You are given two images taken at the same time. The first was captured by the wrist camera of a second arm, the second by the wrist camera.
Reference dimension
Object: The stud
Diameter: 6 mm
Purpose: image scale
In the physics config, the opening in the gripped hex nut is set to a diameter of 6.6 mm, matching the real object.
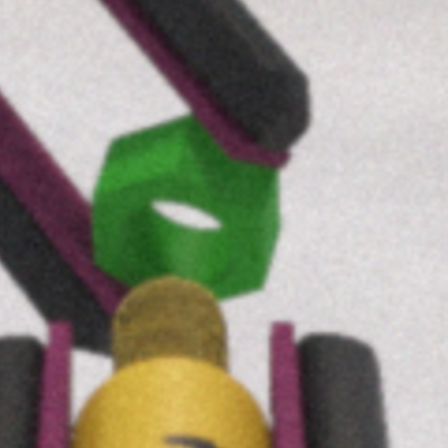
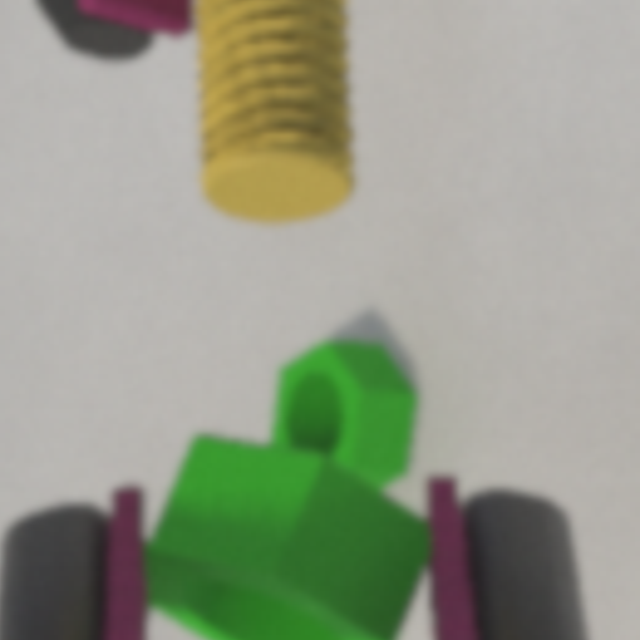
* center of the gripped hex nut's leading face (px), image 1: (176, 247)
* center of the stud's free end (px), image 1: (170, 326)
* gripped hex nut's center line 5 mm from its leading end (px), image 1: (196, 185)
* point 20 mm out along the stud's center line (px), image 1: (169, 166)
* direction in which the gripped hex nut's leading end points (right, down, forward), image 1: [-0.21, 0.69, -0.69]
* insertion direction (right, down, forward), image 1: [0.02, 0.44, -0.90]
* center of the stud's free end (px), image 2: (278, 192)
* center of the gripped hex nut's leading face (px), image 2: (312, 502)
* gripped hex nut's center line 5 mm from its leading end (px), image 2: (263, 621)
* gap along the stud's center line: 12.2 mm
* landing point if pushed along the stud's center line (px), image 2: (301, 204)
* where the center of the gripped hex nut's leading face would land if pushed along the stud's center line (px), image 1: (177, 349)
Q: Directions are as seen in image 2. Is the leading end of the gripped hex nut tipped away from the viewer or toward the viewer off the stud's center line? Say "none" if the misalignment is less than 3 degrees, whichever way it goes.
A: none
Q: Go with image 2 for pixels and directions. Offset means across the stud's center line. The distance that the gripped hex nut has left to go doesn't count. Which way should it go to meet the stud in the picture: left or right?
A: Left
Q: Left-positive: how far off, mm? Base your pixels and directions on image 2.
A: -0.9 mm
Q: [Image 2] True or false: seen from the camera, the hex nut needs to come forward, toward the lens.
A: True
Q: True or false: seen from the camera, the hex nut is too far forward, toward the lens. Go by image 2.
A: False
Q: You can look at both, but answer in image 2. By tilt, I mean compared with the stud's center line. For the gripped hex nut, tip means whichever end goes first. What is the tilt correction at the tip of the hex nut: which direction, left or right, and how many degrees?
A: Left, 23°
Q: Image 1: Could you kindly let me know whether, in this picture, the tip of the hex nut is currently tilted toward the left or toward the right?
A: The tip is tilted toward the left.
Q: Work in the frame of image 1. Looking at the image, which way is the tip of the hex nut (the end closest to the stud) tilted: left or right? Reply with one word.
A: left
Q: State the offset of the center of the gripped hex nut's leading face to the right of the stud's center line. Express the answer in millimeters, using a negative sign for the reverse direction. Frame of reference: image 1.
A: 0.4
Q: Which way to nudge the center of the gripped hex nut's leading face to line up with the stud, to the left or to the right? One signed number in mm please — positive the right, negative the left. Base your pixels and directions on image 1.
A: -0.4
